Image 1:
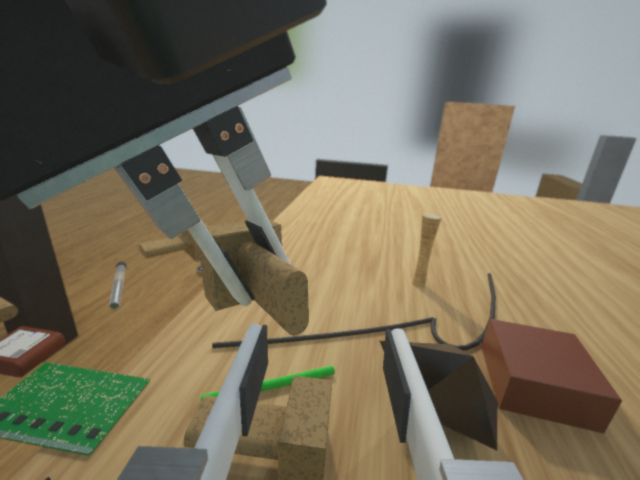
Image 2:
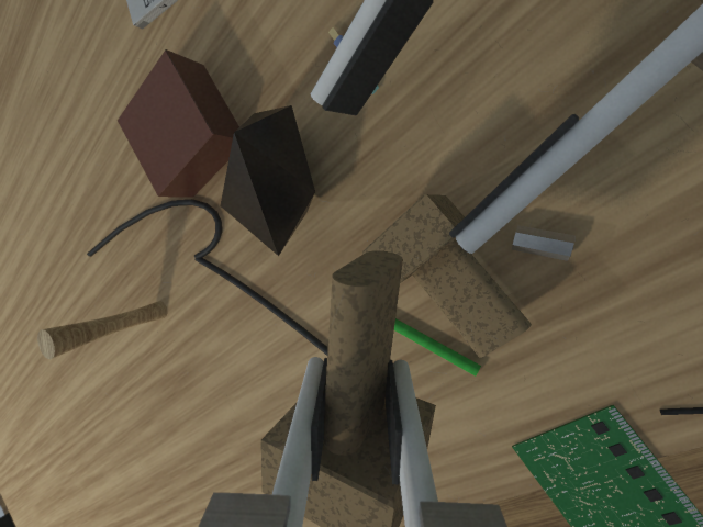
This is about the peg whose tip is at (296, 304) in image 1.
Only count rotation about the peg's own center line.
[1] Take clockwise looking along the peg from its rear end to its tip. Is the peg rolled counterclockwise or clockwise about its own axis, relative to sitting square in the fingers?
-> counterclockwise

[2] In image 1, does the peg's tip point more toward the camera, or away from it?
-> toward

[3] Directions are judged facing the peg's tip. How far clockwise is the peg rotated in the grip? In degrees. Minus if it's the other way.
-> 25

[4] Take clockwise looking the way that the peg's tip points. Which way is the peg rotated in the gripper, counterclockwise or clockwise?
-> counterclockwise

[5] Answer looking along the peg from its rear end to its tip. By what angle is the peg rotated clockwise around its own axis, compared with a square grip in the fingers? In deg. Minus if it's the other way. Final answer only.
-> -25
